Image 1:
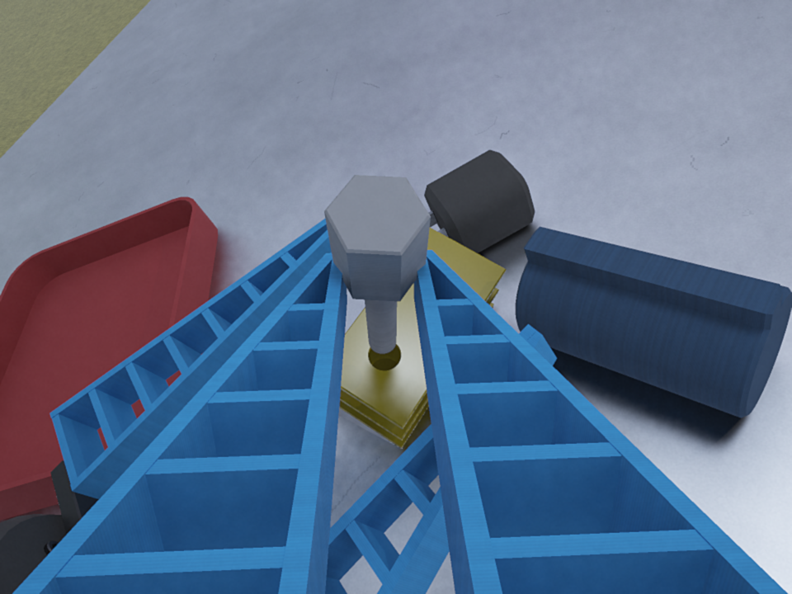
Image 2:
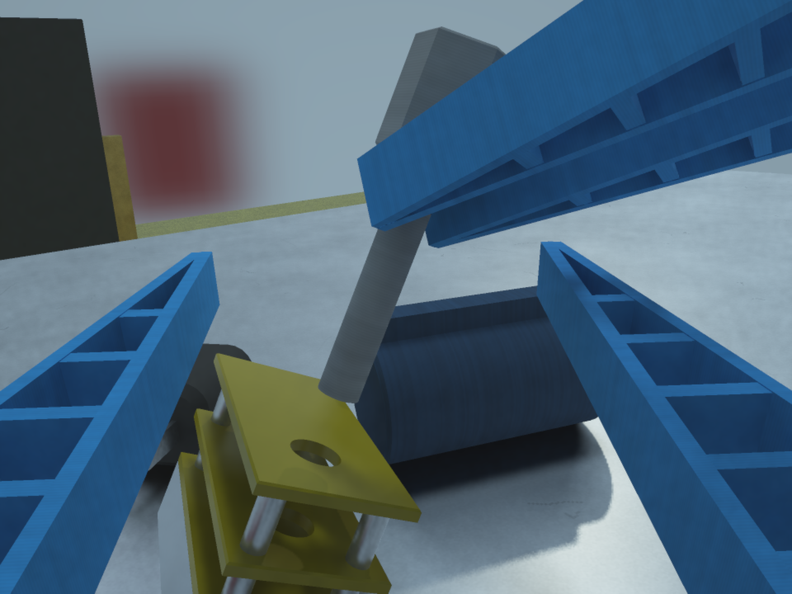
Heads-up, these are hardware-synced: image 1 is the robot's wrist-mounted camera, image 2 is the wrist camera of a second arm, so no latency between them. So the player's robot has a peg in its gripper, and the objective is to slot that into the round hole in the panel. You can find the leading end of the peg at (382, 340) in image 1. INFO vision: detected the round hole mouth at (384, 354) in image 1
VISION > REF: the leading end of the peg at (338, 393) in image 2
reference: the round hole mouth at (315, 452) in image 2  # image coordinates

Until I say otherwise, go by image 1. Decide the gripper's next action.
It's lined up and straight, so guide it straight in.
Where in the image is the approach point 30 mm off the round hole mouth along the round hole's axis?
(383, 315)
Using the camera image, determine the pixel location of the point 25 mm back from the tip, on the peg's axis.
(381, 304)
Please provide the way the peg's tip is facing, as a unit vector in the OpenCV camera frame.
[0.00, 0.43, 0.90]
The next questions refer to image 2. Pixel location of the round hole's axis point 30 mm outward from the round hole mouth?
(371, 309)
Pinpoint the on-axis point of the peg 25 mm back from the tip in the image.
(385, 271)
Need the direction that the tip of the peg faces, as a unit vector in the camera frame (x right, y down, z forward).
[-0.36, 0.92, 0.13]
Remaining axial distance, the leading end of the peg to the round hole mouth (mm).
13 mm
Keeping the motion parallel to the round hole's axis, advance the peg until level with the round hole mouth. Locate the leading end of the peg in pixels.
(315, 453)
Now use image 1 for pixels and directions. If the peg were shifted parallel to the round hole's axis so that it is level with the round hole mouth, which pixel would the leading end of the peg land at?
(383, 355)
